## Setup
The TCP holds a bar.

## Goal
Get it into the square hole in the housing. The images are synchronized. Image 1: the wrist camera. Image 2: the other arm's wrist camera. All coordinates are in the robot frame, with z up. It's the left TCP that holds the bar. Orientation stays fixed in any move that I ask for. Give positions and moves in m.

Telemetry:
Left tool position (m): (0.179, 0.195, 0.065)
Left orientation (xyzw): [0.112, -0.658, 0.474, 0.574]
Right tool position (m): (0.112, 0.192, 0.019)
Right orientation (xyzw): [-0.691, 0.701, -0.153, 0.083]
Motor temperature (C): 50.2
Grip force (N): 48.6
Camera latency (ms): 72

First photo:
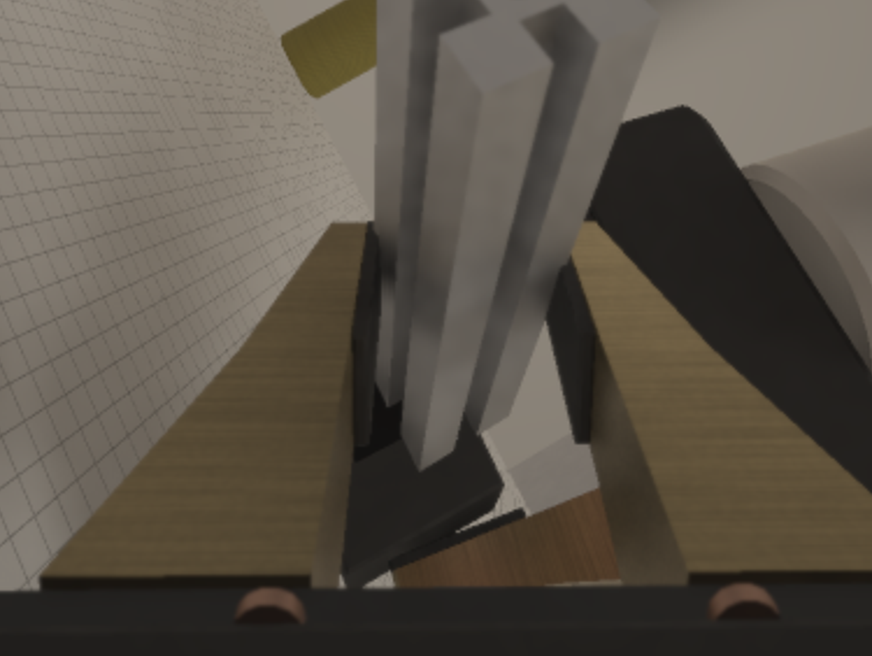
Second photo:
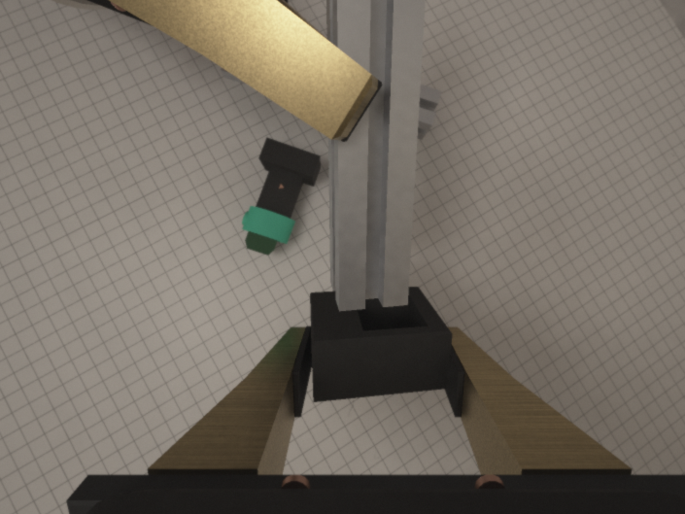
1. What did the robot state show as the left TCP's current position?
(0.179, 0.195, 0.065)
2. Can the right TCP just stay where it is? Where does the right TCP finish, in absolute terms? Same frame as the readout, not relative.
(0.112, 0.192, 0.019)
